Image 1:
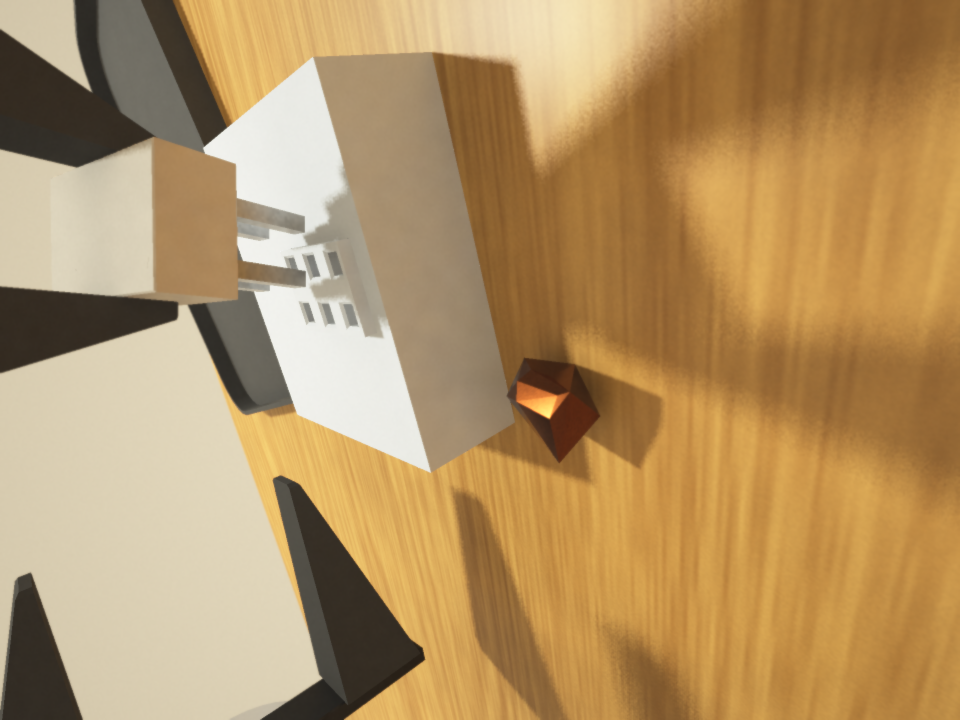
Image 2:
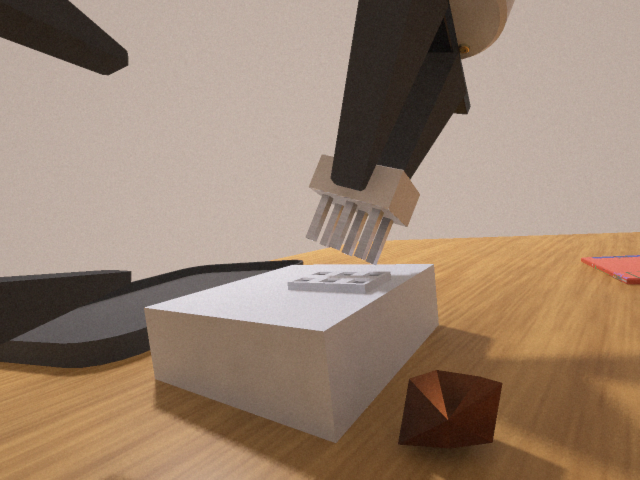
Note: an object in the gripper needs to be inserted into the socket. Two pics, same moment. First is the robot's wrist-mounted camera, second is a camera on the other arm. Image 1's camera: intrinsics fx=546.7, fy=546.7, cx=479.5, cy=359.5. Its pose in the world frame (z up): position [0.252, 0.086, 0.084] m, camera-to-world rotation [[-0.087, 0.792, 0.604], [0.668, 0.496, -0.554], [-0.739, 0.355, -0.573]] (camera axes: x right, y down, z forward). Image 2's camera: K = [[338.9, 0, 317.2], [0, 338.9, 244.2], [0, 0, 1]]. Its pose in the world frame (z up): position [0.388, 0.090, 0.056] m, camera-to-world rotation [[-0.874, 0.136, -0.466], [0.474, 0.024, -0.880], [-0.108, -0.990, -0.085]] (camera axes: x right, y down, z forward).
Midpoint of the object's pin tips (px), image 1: (264, 258)
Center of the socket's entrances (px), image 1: (319, 291)
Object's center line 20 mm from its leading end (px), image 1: (179, 243)
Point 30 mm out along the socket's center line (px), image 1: (189, 331)
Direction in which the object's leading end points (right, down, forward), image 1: [0.52, -0.01, 0.85]
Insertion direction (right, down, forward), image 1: [0.74, -0.36, 0.57]
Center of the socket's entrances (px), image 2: (338, 276)
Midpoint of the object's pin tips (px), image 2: (340, 251)
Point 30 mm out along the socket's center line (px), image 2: (330, 199)
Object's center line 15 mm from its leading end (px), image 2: (353, 218)
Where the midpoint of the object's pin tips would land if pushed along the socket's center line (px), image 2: (342, 271)
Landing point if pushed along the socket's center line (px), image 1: (298, 249)
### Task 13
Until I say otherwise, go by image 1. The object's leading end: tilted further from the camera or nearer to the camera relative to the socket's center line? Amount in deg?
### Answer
22° further
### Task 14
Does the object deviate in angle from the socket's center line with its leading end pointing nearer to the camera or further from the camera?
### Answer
Further
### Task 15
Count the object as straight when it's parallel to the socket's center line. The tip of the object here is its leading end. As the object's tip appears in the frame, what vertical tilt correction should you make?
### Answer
Tip tilted up
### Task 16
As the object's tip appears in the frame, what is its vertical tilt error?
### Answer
Tip tilted down
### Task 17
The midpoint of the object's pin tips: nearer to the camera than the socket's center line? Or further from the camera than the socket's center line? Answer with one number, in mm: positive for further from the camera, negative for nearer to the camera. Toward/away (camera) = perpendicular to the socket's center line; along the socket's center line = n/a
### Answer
3.6
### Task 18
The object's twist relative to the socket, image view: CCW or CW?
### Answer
CCW
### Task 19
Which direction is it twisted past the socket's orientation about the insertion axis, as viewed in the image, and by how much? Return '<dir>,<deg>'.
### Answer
counterclockwise,2
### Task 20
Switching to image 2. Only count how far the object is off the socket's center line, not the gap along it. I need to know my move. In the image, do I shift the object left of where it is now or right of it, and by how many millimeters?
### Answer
Left of it, 1.8 mm
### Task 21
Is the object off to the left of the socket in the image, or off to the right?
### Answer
It's off to the right.
